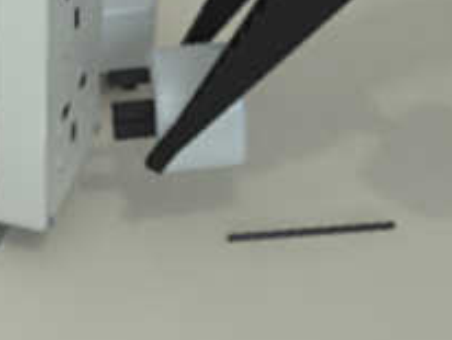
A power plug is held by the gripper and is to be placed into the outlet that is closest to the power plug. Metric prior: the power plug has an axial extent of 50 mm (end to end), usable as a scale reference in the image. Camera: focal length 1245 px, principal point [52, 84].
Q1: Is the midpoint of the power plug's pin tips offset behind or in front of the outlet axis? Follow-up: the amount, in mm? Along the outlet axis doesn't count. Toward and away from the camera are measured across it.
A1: Can't tell exactly from this view: probably between 8.0 mm in front and 8.0 mm behind. A closer look or another angle would help.
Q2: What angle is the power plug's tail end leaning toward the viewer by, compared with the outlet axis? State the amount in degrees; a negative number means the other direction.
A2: -12
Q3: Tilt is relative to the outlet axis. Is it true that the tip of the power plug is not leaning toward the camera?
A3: No
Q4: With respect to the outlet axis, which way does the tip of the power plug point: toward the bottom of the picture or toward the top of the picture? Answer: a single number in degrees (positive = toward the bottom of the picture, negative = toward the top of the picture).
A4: 17
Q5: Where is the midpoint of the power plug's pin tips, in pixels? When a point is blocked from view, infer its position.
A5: [111, 114]
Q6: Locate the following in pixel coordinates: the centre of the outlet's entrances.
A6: [73, 116]
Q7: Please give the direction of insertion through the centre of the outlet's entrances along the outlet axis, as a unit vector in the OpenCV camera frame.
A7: [-0.95, -0.18, 0.25]
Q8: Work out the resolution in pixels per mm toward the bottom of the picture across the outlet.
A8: 2.6
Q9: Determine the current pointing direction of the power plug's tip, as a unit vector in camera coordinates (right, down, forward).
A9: [-0.99, 0.10, 0.03]
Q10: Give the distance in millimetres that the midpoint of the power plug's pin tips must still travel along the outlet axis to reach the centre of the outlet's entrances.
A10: 13.4 mm
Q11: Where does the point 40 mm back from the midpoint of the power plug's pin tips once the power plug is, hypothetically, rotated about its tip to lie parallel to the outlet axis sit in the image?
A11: [212, 134]
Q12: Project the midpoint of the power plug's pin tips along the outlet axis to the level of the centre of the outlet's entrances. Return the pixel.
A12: [78, 108]
